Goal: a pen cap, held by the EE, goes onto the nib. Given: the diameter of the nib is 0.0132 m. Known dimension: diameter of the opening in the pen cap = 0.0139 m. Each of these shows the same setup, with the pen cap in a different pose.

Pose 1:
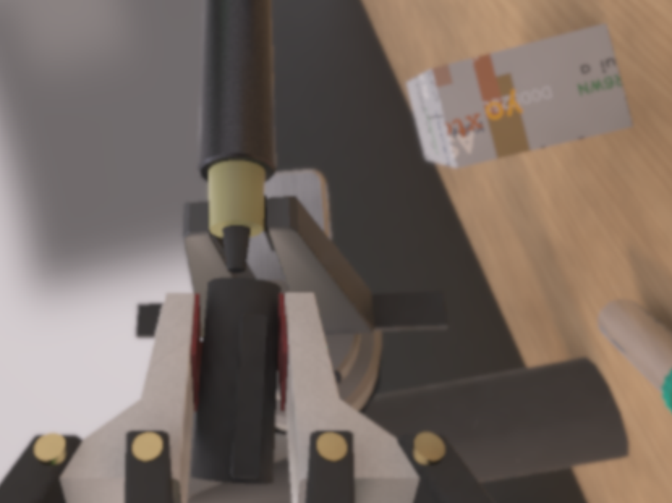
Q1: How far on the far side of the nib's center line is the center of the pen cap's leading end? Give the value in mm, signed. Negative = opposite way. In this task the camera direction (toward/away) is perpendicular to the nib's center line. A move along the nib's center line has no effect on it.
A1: -0.2

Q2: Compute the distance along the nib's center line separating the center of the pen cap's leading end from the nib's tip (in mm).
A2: 3.2 mm

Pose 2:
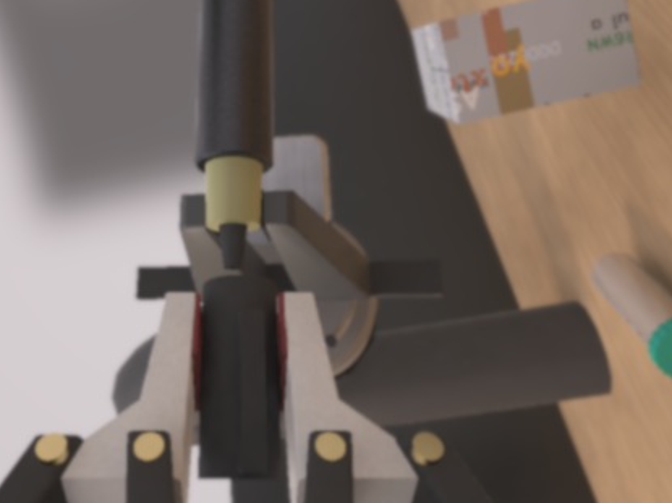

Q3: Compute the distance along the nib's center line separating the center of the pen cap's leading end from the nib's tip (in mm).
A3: 3.6 mm

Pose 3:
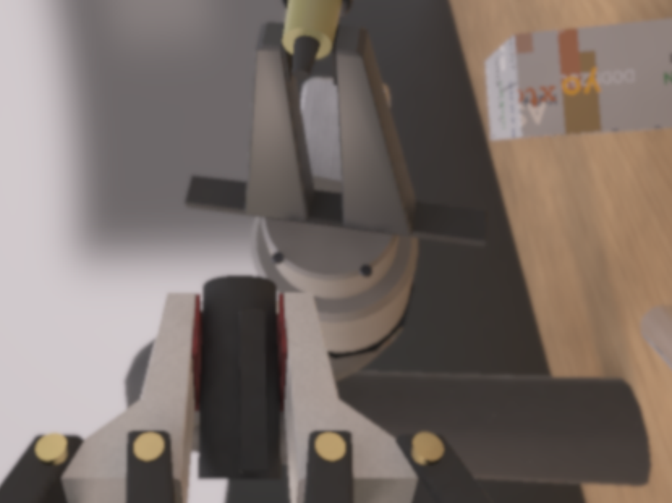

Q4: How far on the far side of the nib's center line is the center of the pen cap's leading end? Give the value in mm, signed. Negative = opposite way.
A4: 11.1

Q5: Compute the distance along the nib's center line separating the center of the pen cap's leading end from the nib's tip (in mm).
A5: 49.1 mm

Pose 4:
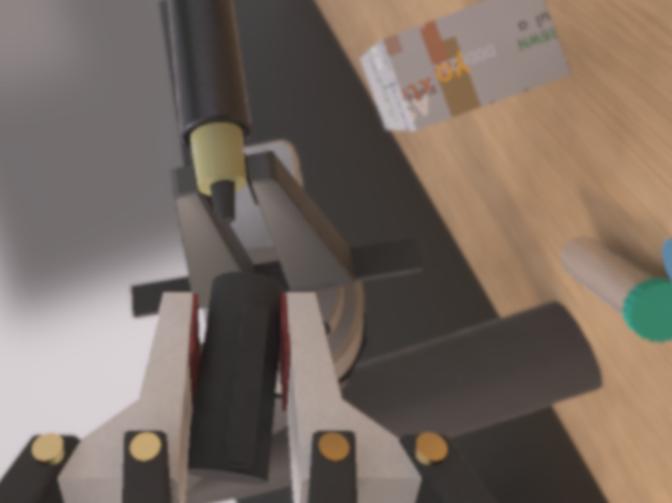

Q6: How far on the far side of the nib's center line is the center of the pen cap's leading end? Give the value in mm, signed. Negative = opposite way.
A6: -6.6

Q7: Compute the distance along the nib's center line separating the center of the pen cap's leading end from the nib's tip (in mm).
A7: 18.1 mm

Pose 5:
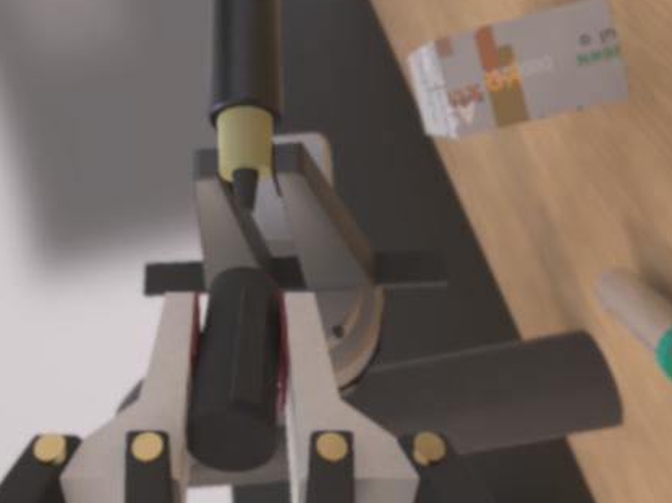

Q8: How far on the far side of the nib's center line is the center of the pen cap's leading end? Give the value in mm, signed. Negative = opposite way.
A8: 5.4

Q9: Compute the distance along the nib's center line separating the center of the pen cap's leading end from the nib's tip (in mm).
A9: 17.5 mm

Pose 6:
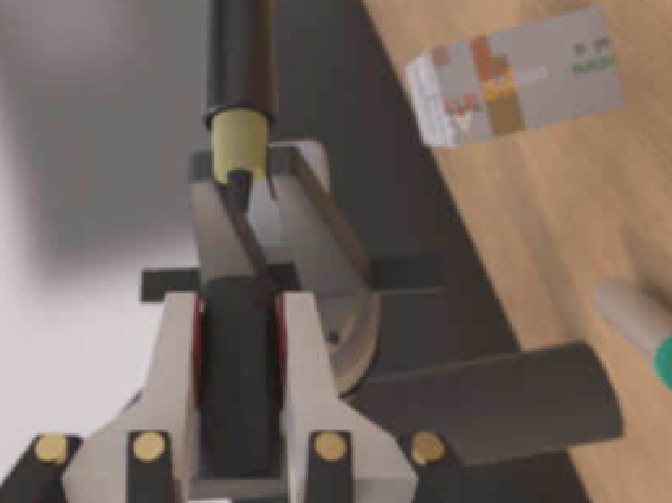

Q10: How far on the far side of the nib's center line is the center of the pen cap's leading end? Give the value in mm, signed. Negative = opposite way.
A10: 0.0

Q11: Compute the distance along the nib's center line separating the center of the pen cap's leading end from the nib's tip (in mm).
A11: 16.8 mm

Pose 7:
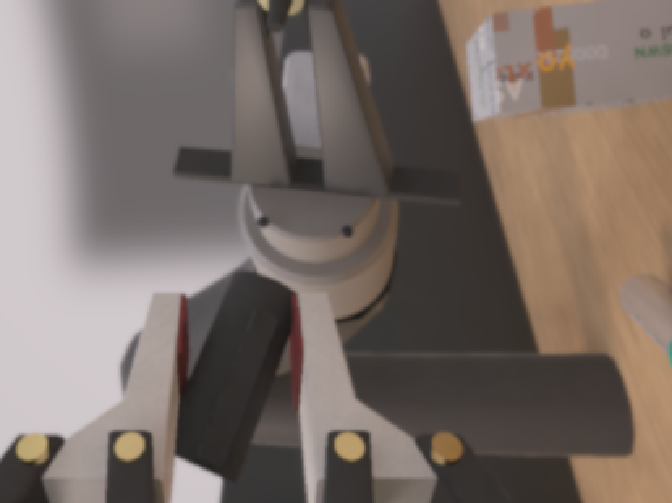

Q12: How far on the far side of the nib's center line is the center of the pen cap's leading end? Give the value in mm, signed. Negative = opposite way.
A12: 7.5

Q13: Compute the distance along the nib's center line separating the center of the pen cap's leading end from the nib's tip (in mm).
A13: 63.9 mm
